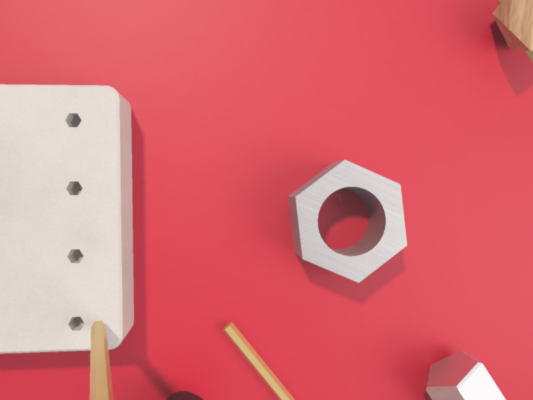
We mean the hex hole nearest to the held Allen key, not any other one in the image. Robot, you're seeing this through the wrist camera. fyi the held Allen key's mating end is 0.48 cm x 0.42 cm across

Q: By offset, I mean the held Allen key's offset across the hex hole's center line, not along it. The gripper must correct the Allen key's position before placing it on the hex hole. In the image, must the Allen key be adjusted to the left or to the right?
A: To the left
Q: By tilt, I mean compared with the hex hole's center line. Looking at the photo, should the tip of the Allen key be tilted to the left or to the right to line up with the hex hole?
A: To the right.
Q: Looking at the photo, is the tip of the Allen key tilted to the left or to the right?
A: To the left.
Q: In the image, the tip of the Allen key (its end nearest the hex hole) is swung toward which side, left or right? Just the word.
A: left
